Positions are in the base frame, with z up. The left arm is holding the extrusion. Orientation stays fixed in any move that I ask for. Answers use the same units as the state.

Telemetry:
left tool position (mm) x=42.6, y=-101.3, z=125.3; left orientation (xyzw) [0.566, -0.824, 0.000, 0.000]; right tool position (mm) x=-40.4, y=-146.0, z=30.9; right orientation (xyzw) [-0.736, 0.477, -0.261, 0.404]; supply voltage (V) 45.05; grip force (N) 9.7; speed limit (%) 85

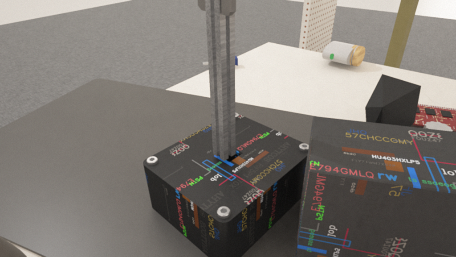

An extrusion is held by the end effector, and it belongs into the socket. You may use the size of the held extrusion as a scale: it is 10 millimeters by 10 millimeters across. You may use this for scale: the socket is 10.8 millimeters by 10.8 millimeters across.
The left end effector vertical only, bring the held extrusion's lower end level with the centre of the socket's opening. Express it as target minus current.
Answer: x=0.0, y=0.0, z=-2.0
